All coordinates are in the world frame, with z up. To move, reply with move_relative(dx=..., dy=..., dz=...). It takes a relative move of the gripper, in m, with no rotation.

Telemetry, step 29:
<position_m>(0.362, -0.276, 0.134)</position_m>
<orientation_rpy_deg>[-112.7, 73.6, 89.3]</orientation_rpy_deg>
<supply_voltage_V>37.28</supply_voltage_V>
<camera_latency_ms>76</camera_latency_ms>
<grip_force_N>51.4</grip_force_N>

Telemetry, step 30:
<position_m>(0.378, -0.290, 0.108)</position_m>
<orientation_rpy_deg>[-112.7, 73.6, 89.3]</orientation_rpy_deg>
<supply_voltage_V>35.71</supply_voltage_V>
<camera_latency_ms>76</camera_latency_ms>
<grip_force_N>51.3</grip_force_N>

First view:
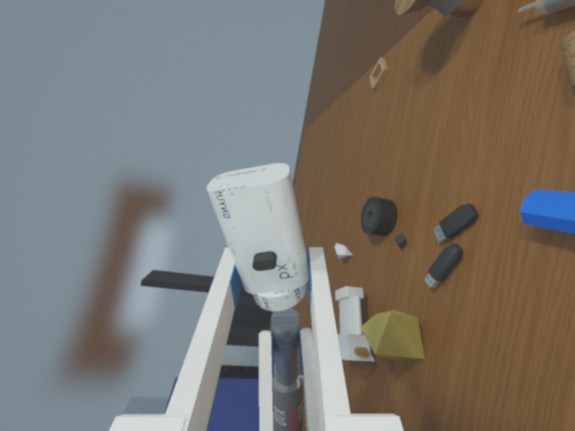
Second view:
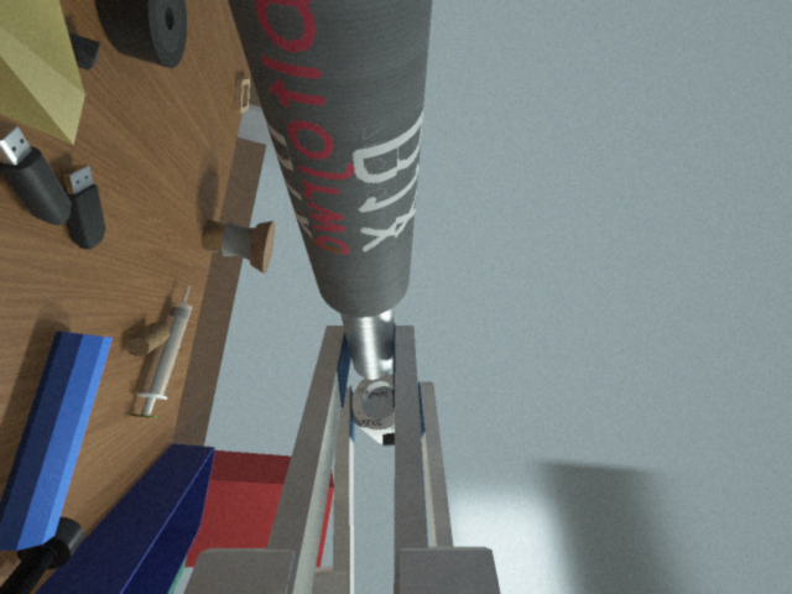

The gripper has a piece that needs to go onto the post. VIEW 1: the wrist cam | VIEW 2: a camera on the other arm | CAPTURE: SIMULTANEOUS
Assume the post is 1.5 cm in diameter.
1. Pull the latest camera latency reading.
76 ms
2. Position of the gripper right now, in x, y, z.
(0.378, -0.290, 0.108)
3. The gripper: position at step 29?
(0.362, -0.276, 0.134)
